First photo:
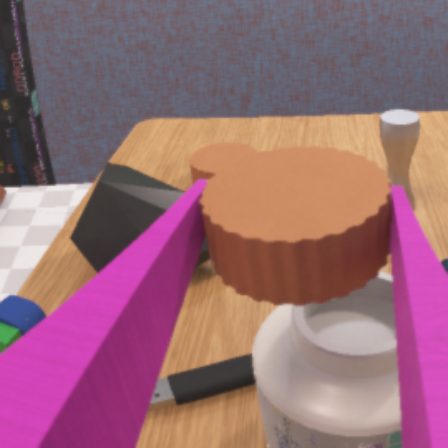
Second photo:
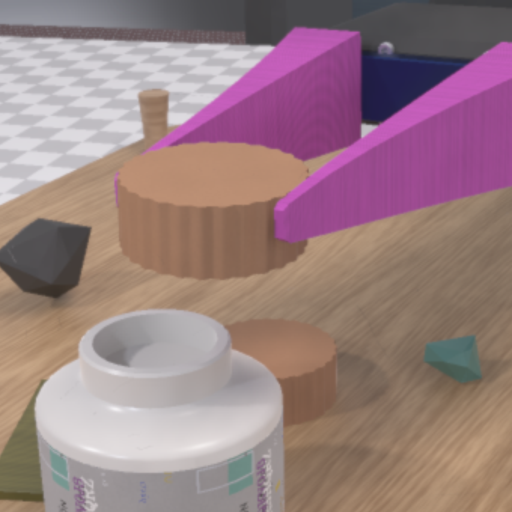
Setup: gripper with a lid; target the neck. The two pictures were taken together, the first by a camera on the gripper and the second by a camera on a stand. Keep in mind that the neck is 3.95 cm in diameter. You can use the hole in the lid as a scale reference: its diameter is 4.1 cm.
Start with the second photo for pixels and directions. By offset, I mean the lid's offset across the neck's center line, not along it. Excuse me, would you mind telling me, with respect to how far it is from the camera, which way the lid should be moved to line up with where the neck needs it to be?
Farther from the camera
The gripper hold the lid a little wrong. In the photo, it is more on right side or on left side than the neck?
Right side
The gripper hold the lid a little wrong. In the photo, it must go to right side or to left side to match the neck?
Left side
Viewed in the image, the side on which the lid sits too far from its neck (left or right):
Right
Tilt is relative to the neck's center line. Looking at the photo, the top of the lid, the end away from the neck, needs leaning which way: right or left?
left
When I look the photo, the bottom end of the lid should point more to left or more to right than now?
right
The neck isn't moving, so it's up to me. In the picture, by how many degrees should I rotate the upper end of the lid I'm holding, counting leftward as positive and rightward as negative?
2°
